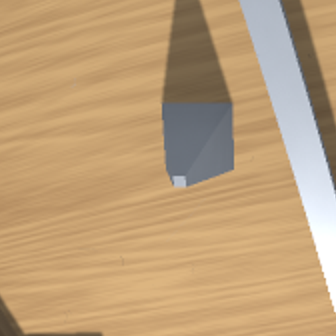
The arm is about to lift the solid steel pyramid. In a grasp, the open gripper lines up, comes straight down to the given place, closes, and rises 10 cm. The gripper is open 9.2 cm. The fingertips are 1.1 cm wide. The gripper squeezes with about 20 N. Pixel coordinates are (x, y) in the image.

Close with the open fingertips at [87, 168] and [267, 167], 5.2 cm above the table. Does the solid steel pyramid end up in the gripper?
Yes
